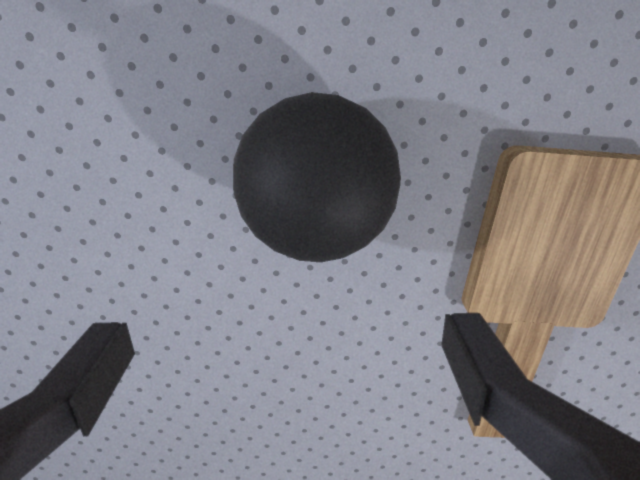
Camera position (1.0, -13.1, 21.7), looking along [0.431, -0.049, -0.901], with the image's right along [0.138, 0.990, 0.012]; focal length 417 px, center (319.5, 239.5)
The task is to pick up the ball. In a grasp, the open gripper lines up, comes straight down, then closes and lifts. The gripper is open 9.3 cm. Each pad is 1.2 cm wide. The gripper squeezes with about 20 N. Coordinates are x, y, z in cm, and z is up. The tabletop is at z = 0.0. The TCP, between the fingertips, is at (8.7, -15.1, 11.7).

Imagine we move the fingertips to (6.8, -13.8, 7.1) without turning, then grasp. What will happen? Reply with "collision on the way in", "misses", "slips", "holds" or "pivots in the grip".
slips

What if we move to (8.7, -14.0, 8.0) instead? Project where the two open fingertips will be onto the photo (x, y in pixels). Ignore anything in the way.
(195, 272) and (442, 265)

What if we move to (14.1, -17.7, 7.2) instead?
(154, 375) and (359, 369)

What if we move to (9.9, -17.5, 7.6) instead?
(121, 303) and (353, 297)

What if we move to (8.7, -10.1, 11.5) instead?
(294, 314) and (607, 306)

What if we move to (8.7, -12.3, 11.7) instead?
(220, 327) and (535, 318)

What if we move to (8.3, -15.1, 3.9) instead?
(195, 222) and (396, 217)

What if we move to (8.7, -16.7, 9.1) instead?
(115, 296) and (376, 289)

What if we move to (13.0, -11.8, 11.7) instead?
(267, 425) and (541, 418)
